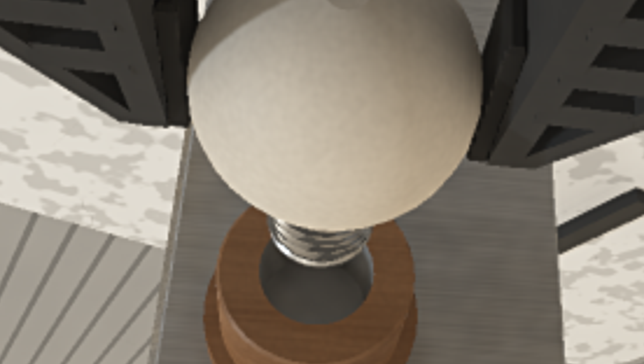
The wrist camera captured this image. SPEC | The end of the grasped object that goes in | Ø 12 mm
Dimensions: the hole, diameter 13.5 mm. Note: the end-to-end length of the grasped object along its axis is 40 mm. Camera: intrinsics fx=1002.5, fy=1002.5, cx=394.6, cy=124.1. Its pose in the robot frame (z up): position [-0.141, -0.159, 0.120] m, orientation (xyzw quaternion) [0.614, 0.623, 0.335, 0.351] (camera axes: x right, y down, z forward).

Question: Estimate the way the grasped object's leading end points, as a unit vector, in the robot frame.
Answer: [0.99, -0.11, 0.00]
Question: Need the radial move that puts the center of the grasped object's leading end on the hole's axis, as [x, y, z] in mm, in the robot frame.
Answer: [0.0, 0.2, 2.0]
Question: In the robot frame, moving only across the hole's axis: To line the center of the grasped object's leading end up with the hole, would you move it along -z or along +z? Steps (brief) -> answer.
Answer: Move right ≈ 0.2 mm, along [0.11, 0.99, 0.04]
Move farther from the camera ≈ -2.0 mm, along [0.00, 0.04, -1.00]
z: 0.2 × 0.04 + -2.0 × -1.0 = 2.0 mm
Answer: +z
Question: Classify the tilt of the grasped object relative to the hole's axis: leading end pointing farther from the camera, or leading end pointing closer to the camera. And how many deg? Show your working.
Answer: If it were straight, the grasped object would be seen about 26° from end-on
It's seen about 26° from end-on
Its rear end leans 26 - 26 = 0°
Answer: 0°
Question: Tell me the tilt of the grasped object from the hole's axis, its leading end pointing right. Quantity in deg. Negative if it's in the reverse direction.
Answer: 0
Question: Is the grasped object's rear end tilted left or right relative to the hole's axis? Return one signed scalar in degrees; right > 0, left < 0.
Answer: 0
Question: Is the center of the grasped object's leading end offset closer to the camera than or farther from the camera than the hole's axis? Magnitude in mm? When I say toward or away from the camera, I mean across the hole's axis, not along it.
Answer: 2.0 mm farther
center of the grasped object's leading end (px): (320, 220)
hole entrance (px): (316, 270)
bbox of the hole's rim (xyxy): [258, 218, 373, 324]
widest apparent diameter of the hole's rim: 115 px
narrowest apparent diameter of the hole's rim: 106 px
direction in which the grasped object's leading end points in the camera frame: [-0.11, 0.52, 0.84]
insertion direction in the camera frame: [-0.11, 0.52, 0.84]
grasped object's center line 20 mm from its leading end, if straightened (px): (331, 125)
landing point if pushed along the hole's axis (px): (316, 254)
